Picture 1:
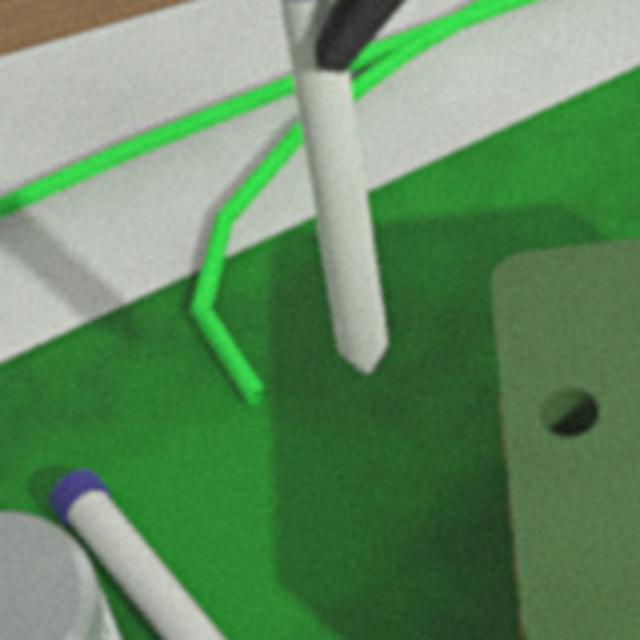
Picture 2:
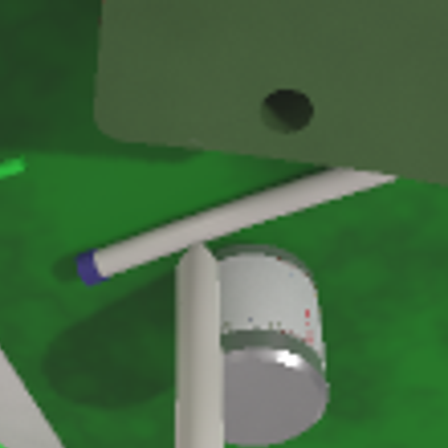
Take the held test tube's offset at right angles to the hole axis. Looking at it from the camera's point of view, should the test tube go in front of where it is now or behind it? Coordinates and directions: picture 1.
front

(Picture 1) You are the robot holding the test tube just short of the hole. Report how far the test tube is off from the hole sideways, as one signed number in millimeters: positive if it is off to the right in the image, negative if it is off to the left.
-32.5 mm

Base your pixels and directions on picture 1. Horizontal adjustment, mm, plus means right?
32.5 mm

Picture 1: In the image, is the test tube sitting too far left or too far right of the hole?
Left

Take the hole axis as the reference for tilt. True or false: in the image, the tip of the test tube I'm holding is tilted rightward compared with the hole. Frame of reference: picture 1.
False

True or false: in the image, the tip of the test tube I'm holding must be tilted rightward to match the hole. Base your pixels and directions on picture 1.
True

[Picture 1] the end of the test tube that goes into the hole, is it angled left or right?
left
